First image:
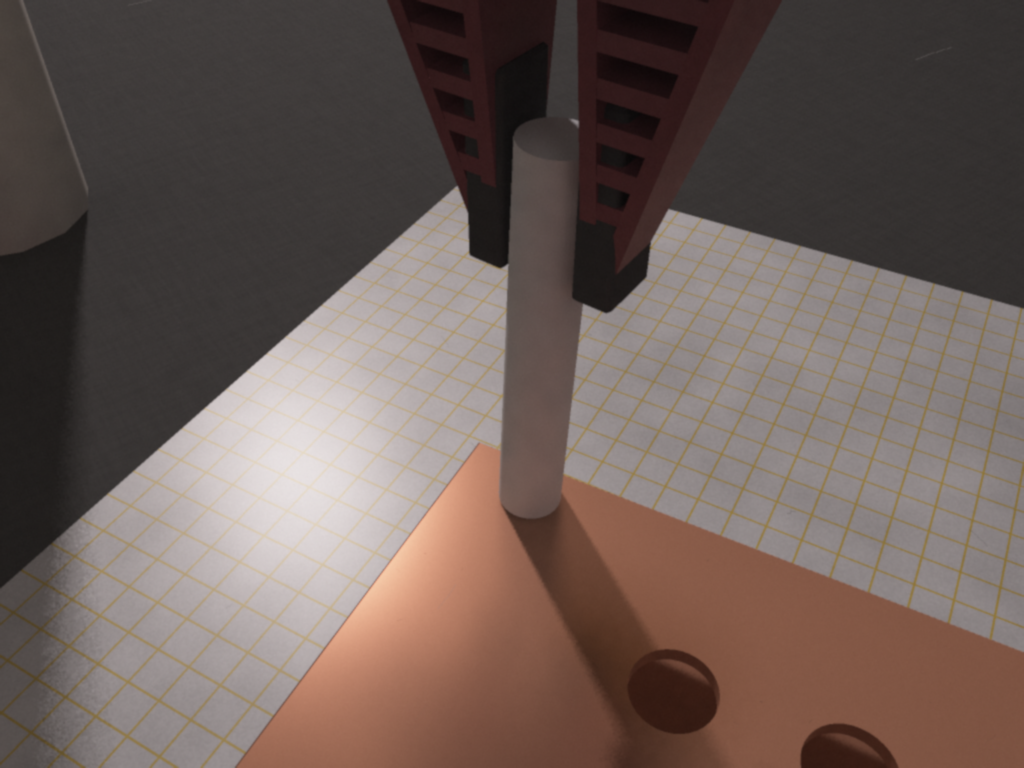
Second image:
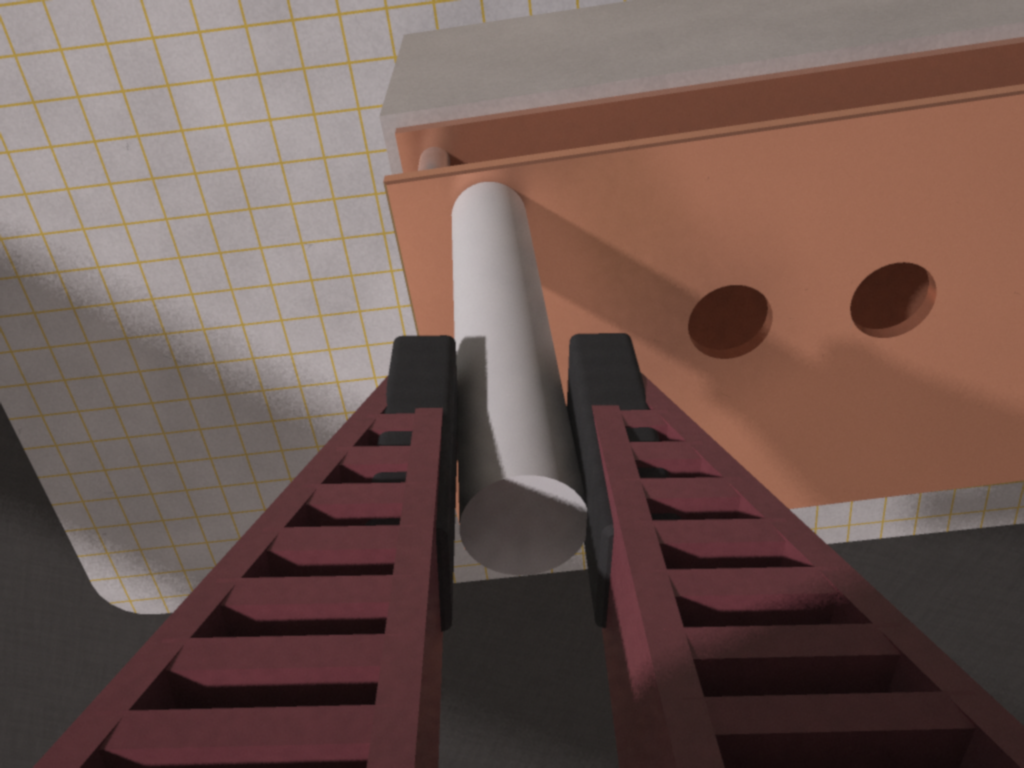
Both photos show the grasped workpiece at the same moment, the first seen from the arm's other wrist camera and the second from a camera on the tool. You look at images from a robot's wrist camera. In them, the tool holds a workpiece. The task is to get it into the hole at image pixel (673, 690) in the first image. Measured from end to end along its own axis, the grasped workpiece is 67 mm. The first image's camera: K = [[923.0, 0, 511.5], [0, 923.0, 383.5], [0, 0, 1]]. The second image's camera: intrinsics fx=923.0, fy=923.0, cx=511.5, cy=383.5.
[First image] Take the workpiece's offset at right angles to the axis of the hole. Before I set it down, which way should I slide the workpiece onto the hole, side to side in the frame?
Right

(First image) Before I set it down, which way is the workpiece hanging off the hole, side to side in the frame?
Left

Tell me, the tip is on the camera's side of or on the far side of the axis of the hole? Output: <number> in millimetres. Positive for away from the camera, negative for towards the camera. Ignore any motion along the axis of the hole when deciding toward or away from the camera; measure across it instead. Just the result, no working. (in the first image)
33

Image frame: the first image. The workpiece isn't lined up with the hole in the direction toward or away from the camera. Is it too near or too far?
Too far

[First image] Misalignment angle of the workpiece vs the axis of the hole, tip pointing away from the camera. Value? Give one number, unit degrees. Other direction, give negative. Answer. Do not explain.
0

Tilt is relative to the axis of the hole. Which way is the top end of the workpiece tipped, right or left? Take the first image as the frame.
It's tipped right.

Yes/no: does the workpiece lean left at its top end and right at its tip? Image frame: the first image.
no
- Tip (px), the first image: [529, 493]
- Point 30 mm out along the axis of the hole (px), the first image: [703, 564]
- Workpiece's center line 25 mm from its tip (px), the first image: [538, 388]
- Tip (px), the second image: [489, 217]
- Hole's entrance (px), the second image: [730, 322]
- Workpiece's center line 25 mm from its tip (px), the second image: [498, 296]
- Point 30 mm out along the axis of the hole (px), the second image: [784, 436]
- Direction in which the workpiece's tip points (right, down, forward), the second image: [-0.06, -0.53, 0.85]
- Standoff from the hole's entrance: 0 mm
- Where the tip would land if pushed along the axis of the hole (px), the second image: [489, 216]
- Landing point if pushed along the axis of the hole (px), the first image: [529, 495]

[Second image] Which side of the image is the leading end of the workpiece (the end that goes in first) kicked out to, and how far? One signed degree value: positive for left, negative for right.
2°

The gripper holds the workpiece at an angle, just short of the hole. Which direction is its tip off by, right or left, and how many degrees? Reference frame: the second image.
Left, 2 degrees

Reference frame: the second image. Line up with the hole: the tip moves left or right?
Right
